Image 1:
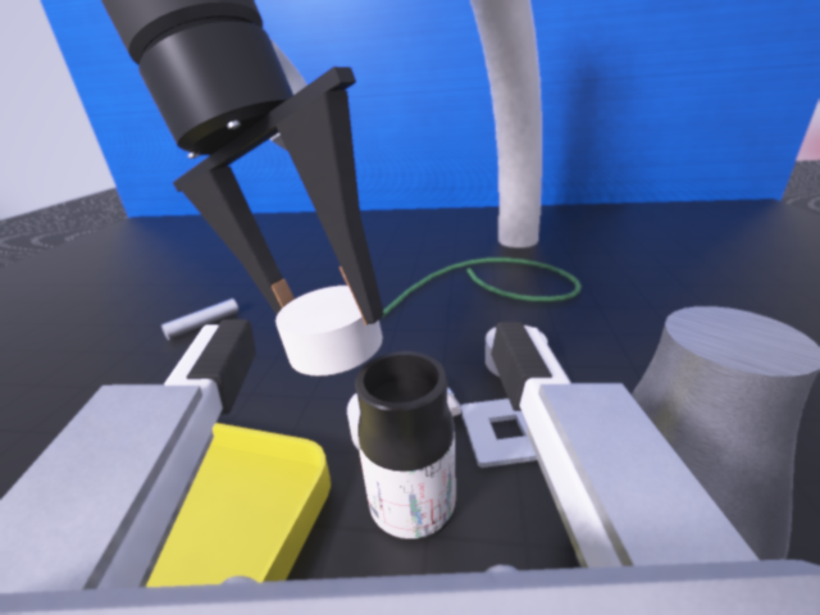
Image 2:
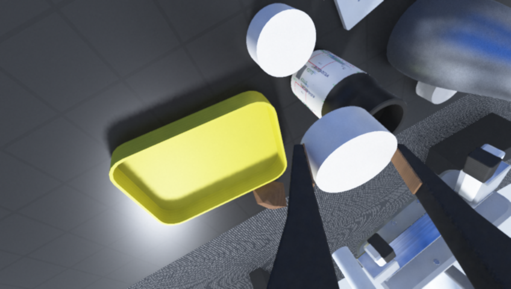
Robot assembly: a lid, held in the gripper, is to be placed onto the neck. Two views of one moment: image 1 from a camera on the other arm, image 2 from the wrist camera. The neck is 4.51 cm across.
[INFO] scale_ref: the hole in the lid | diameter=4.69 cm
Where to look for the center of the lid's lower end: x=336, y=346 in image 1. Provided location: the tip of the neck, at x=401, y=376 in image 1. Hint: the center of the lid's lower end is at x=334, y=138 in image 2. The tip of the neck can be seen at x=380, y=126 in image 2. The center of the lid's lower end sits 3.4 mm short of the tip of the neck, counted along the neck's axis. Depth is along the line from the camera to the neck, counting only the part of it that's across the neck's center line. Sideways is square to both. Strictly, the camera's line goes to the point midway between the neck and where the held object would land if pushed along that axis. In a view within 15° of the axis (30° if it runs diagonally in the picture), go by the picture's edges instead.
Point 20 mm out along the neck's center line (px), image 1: x=397, y=342
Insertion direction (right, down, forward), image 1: [0.06, 0.88, 0.48]
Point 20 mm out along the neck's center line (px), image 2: x=403, y=143
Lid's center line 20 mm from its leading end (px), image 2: x=352, y=160
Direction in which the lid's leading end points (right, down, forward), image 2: [-0.27, -0.65, 0.71]
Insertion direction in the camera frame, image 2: [-0.35, -0.61, 0.71]
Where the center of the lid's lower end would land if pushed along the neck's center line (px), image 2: x=331, y=135
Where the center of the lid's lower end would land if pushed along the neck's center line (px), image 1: x=337, y=351
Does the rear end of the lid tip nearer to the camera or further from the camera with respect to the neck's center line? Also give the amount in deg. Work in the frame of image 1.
Further, 1°
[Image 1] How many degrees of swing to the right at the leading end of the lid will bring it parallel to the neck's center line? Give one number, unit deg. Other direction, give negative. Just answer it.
-5
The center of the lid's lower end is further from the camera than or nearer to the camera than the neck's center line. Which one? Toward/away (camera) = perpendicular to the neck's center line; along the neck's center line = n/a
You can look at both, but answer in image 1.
Further
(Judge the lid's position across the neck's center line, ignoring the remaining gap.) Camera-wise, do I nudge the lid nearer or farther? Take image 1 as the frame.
nearer
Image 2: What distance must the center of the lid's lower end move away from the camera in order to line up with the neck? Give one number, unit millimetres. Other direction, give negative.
34.6
